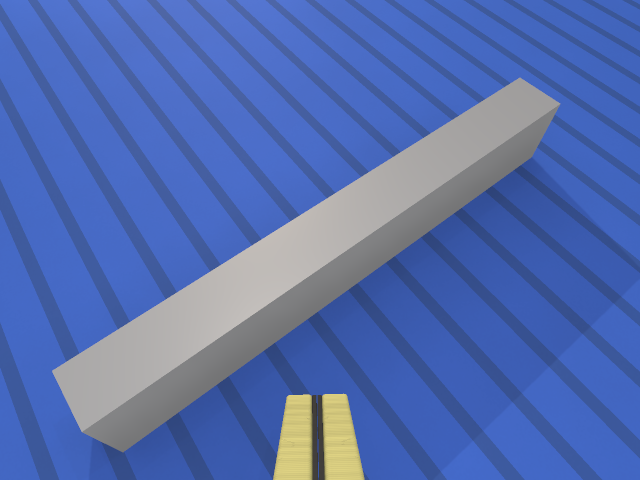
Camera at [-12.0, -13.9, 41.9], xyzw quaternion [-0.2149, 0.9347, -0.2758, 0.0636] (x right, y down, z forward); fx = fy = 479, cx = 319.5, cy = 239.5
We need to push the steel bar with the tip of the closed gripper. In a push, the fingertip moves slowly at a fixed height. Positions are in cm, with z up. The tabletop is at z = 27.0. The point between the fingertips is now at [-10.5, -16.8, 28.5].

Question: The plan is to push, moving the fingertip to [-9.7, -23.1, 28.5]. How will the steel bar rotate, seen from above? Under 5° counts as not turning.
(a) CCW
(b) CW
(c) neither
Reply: c

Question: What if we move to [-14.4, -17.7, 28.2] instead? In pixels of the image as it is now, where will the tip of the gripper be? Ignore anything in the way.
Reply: [463, 443]

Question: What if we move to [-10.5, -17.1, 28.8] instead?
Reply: [321, 396]
